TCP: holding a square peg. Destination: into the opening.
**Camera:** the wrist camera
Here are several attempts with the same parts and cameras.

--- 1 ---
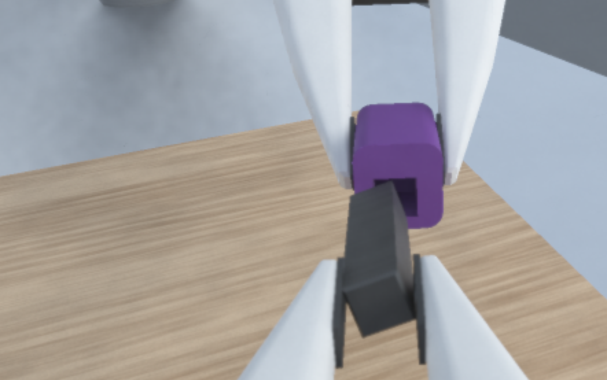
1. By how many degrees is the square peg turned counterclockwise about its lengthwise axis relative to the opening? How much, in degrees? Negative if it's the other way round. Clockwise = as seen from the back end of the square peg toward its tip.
18

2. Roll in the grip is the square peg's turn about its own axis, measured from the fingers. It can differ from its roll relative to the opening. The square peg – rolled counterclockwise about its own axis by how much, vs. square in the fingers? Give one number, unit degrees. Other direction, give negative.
18

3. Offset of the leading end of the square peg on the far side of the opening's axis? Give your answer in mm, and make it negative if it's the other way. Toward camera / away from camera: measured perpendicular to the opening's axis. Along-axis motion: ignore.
-3

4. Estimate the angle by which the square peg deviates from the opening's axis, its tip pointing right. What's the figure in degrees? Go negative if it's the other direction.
0

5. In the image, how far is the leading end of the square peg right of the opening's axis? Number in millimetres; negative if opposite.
-5

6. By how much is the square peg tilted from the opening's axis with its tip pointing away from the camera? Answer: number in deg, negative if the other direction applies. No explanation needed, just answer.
5

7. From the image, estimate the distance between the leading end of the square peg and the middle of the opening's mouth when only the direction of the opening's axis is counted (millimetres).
10 mm

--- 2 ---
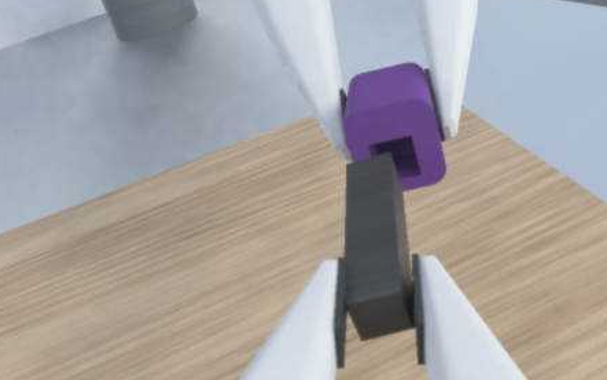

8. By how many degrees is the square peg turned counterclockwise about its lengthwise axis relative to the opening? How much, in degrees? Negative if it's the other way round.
3

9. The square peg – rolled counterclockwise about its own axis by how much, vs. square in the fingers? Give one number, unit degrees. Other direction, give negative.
14

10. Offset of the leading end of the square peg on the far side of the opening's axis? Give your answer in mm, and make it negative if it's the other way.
-1

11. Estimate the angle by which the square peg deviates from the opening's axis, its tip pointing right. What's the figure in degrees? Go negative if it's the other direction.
-1

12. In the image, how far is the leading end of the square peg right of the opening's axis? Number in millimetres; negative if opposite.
-5

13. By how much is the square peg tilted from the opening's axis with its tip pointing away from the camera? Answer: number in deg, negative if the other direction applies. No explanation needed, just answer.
-8

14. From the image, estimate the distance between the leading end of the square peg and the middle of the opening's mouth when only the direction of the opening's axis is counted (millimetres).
11 mm

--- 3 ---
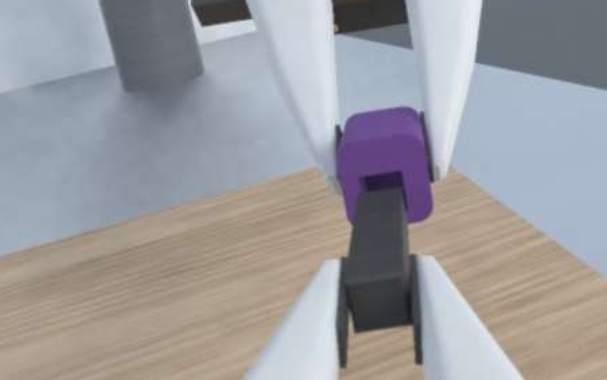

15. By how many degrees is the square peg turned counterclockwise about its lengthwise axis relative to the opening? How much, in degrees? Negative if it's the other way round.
0

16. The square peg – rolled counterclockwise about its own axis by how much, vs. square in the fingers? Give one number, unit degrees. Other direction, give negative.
7

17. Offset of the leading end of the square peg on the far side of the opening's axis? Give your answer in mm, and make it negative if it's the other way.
0

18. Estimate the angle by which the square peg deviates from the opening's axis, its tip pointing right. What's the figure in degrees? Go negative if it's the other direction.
0

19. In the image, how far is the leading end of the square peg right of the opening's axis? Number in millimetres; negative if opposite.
0

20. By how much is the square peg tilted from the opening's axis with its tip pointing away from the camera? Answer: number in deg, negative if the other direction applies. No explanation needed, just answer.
0

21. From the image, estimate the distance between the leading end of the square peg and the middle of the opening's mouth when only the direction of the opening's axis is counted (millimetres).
12 mm

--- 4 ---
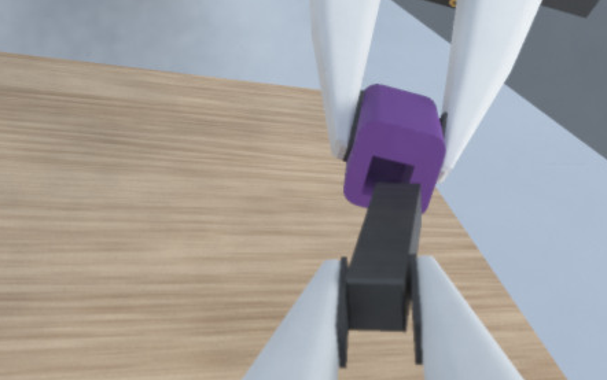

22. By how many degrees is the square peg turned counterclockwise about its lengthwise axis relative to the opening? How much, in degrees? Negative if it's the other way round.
18

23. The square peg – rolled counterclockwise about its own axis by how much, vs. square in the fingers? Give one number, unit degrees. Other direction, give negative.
0

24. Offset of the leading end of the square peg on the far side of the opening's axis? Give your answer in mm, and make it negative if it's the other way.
1

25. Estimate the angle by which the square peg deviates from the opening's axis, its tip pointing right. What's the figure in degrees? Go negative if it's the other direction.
7

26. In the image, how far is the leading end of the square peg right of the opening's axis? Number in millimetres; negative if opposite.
3

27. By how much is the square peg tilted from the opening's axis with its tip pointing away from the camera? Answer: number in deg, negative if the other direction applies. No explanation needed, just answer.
4

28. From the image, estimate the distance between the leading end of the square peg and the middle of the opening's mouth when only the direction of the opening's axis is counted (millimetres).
12 mm

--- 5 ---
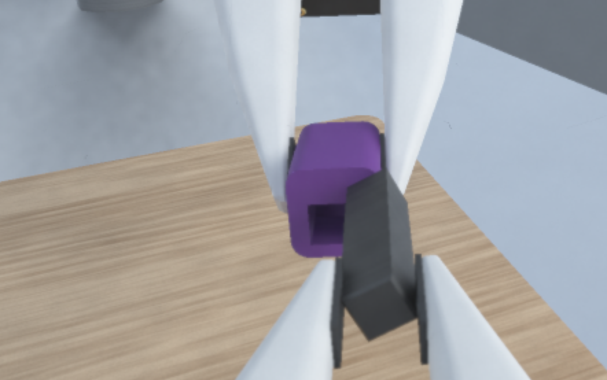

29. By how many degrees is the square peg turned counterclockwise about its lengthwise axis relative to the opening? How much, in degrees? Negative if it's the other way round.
26

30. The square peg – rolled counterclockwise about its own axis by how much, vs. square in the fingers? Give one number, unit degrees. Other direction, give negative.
26

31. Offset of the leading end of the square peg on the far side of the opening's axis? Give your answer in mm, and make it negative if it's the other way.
-10

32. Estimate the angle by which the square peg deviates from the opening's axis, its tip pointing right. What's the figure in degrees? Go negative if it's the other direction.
-1

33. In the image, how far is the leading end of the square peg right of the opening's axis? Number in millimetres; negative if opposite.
11

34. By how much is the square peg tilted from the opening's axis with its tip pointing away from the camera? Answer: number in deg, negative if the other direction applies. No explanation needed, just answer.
0

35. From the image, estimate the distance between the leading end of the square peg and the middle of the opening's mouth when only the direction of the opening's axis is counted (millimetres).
0 mm

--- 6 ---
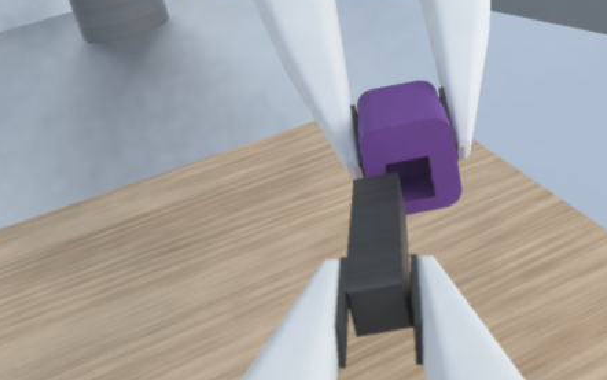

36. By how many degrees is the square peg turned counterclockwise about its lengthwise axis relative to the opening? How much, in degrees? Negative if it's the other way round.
1

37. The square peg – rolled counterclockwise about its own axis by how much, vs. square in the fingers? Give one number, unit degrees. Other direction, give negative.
9

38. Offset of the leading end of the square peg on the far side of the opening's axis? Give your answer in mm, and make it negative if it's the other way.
1

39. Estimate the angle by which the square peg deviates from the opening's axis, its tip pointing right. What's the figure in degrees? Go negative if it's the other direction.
3

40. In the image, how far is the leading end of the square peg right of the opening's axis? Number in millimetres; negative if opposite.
-8

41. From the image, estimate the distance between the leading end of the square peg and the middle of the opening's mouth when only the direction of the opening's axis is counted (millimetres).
3 mm

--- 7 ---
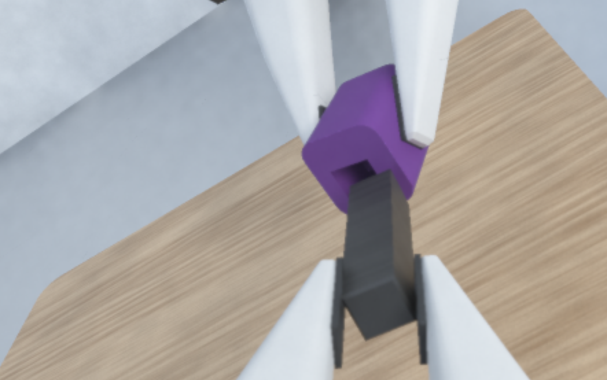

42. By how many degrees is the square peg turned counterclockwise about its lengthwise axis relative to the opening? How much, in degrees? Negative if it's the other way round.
-5

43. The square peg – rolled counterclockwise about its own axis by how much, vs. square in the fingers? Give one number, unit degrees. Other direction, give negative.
23

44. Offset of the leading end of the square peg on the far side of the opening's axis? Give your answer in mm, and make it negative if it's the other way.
-3

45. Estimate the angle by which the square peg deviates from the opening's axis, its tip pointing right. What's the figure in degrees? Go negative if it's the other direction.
-9

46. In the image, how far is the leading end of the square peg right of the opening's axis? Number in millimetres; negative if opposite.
6

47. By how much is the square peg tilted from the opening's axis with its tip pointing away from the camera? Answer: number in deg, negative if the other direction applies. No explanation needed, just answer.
17

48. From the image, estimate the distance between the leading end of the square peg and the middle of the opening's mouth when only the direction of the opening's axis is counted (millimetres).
5 mm

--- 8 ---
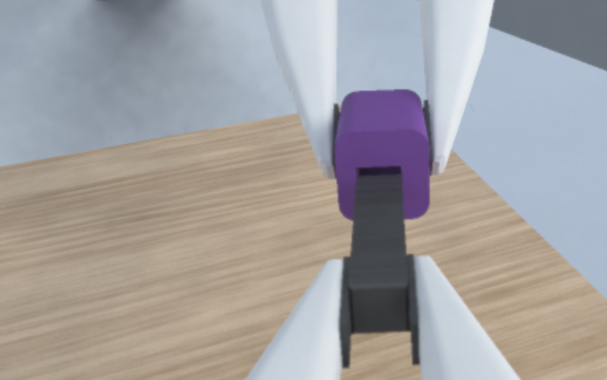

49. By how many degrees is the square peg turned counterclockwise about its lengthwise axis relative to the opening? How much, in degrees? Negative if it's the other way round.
0

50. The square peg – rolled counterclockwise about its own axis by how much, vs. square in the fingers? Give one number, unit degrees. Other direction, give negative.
0

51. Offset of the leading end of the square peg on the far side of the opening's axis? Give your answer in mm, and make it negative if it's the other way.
0

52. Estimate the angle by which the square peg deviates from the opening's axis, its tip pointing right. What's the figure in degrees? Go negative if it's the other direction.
0

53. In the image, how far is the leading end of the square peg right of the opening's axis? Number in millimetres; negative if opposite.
0

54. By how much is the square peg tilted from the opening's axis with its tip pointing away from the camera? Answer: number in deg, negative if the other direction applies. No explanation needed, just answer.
0

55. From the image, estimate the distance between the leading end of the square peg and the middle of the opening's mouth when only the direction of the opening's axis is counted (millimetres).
4 mm
